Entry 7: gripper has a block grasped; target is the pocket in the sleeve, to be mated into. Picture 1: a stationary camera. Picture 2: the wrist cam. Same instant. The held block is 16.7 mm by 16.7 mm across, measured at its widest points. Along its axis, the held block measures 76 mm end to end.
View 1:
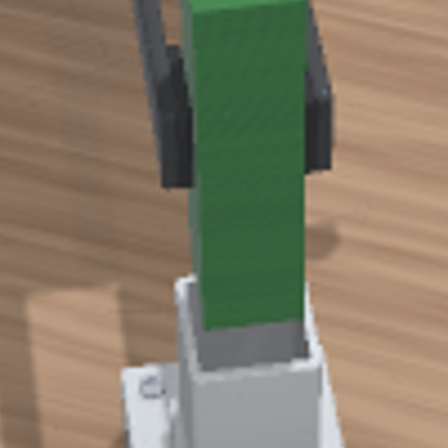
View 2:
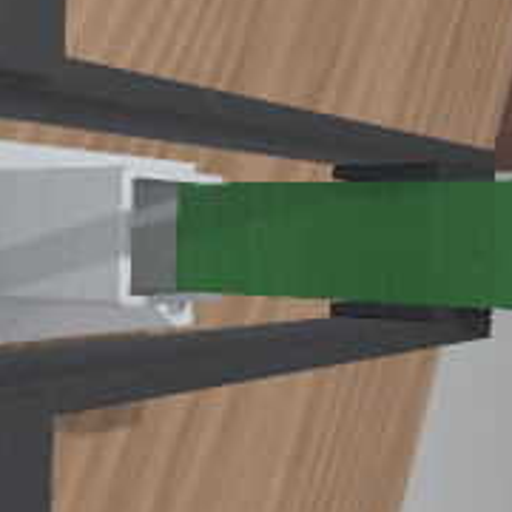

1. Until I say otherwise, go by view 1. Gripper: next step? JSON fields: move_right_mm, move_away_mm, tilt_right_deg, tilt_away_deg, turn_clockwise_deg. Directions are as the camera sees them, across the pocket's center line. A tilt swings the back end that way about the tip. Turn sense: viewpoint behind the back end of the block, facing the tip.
{"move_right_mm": 0.0, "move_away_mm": -0.6, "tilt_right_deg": 0, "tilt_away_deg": 0, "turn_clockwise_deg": 0}
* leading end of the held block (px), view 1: (246, 285)
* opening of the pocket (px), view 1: (247, 320)
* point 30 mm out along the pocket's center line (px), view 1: (245, 207)
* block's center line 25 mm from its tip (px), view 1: (244, 189)
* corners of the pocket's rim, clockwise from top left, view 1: (184, 283), (293, 270), (311, 359), (199, 372)
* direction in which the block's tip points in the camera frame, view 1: [0.05, 0.71, 0.70]
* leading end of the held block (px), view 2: (215, 238)
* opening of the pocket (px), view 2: (177, 237)
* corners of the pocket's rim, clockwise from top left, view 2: (133, 177), (219, 185), (216, 291), (129, 296)
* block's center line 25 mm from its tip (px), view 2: (341, 240)
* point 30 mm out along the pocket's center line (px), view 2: (323, 240)
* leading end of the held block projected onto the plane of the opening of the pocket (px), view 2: (174, 237)
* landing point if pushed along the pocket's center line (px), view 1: (247, 318)
